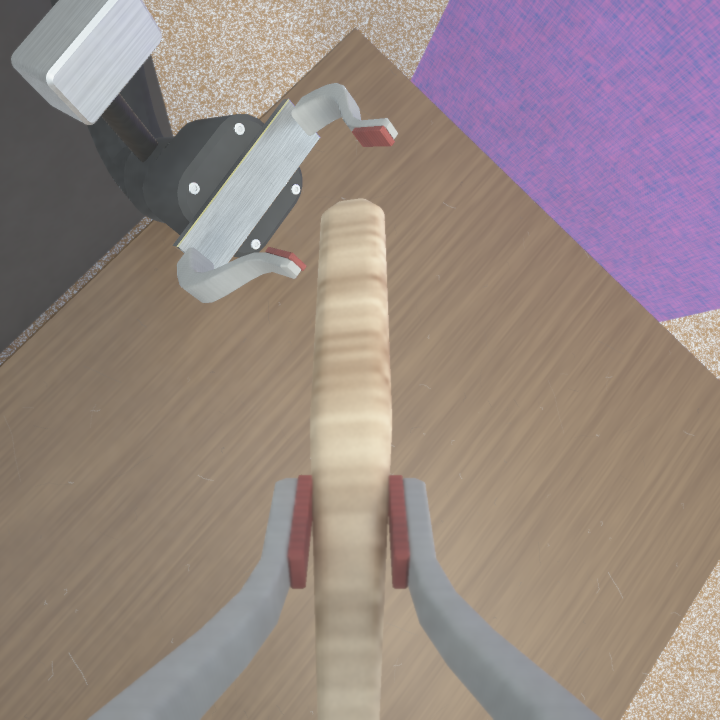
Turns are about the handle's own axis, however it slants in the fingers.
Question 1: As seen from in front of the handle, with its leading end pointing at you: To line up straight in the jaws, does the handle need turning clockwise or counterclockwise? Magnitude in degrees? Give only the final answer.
9.8° counterclockwise
